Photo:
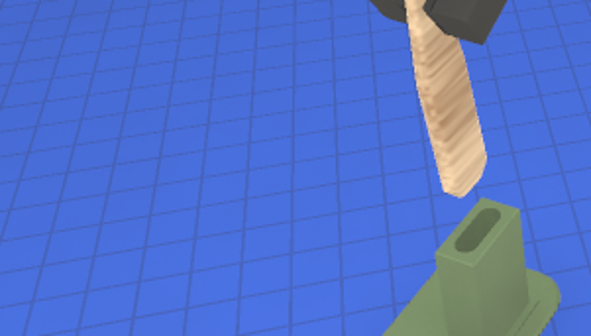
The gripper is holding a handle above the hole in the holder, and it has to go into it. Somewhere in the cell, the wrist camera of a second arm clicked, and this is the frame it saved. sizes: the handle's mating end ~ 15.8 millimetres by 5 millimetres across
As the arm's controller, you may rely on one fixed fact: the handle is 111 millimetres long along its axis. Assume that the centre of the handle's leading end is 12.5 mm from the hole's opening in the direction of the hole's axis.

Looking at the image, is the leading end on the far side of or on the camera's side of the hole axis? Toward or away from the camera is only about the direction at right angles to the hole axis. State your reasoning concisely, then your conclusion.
Leading end at (468, 185), hole at (477, 229)
Gap along the axis ≈ 12.5 mm
Pushed straight in, it lands at (473, 221)
Its miss has a component of 9.1 px away from the camera
Scale that way ≈ 2.71 px/mm
Offset = 9.1 / 2.71 = 3.4 mm
Answer: Far side
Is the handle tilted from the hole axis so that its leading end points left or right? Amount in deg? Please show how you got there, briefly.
Leading end at (468, 185)
30 mm back along its center line: (445, 88)
If it were straight, that would be at (455, 90)
The difference has a component of 9.9 px left
At about 4.31 px/mm, that's 9.9 / 4.31 = 2.3 mm
Its back end leans asin(2.3 / 30) = 4° that way, so its leading end points right
Answer: Right, 4°
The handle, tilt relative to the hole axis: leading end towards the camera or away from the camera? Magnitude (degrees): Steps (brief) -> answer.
Leading end at (468, 185)
30 mm back along its center line: (445, 88)
If it were straight, that would be at (455, 90)
The difference has a component of 3.8 px away from the camera
At about 2.52 px/mm, that's 3.8 / 2.52 = 1.5 mm
Its back end leans asin(1.5 / 30) = 3° that way, so its leading end points towards the camera
Answer: Towards, 3°
